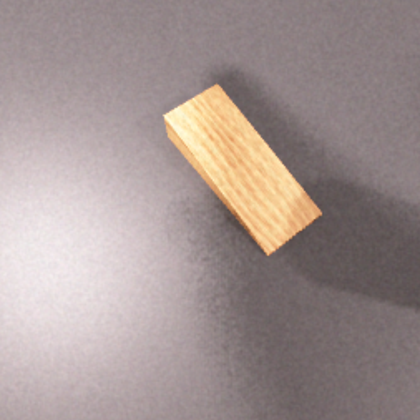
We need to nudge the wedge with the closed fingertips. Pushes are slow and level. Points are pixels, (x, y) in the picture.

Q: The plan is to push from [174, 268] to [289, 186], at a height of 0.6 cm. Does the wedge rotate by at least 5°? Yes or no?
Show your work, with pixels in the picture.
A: In the picture, it goes mostly right.
The center of mass is at [227, 152].
The push's line passes below the center of mass.
Pushing right, below the center of mass, turns it counterclockwise.
Answer: Yes
